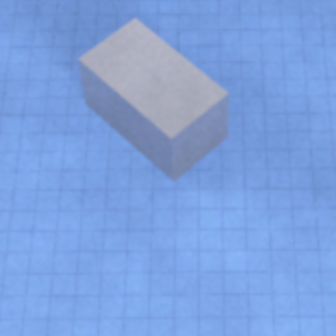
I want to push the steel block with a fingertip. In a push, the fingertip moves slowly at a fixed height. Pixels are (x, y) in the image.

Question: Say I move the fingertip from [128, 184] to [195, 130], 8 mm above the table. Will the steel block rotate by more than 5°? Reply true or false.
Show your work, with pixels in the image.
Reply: In the image, it goes mostly right.
The center of mass is at [154, 98]. Projected to the push's height, it's at [155, 113].
The push's line passes below the center of mass.
Pushing right, below the center of mass, turns it counterclockwise.
Answer: true
